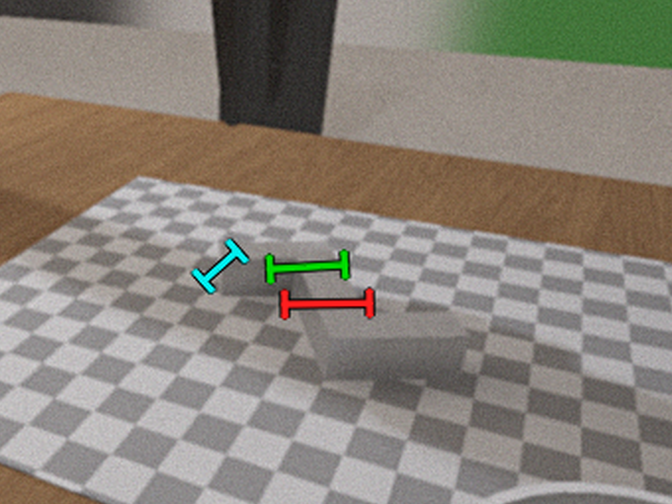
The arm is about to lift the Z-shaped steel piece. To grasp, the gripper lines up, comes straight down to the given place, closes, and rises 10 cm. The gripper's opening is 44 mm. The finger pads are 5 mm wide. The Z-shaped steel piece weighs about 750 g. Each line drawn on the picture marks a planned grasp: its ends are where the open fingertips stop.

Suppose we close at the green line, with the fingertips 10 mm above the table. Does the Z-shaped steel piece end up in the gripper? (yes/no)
no
